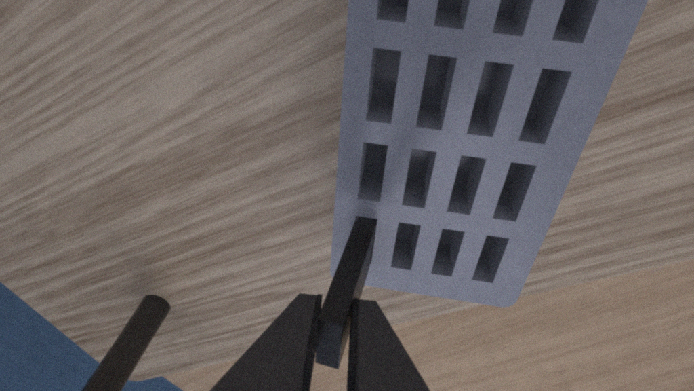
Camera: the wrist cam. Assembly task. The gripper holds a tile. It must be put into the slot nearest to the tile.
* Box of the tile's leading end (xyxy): [350, 219, 375, 267]
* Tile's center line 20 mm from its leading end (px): [345, 294]
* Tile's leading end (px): [362, 244]
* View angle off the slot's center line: 42 degrees
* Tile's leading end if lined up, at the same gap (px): [363, 244]
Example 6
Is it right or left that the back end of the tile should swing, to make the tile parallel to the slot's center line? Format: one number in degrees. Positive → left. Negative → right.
-6
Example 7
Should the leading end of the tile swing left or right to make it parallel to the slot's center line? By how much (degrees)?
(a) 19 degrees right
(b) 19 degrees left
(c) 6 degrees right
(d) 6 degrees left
d
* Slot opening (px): [363, 240]
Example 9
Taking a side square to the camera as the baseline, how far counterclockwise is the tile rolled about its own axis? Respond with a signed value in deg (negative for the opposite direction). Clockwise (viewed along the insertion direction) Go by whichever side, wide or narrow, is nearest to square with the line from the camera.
8
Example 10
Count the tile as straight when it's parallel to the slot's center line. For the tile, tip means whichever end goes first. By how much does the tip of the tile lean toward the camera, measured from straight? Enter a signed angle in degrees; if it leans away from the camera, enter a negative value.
3°
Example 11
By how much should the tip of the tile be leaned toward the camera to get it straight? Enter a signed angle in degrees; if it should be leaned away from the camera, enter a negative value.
-3°
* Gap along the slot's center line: 2 mm
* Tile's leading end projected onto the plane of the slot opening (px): [363, 240]
